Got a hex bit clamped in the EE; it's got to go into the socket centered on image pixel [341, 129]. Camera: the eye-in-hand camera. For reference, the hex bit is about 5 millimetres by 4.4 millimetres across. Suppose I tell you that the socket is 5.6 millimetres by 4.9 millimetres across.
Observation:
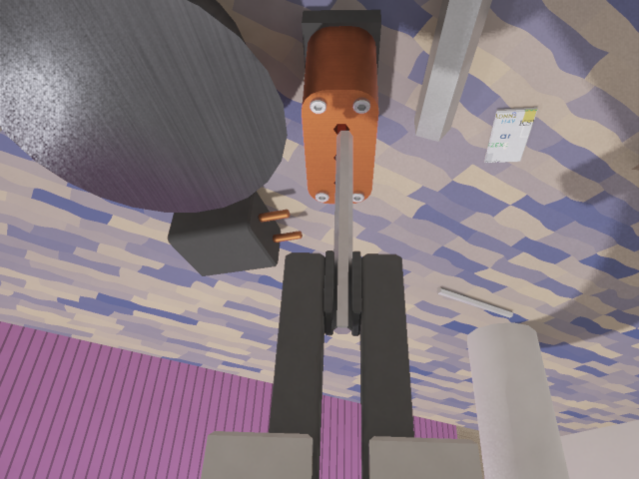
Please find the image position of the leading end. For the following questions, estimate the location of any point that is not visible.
(344, 135)
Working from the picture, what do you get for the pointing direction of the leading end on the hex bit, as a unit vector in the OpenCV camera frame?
[0.04, -0.82, 0.57]
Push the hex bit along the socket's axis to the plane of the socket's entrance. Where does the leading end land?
(345, 117)
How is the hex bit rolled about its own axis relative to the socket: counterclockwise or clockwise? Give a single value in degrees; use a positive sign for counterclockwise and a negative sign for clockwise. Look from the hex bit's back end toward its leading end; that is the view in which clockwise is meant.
0.0
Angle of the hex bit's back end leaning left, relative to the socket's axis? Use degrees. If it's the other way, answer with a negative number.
0.0
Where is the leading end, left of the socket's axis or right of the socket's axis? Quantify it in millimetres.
right, 1.1 mm
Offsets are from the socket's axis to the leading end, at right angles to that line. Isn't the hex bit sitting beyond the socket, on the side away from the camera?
No
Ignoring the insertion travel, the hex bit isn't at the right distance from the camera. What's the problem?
It's too close to the camera.
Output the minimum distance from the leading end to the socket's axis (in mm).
5.2 mm
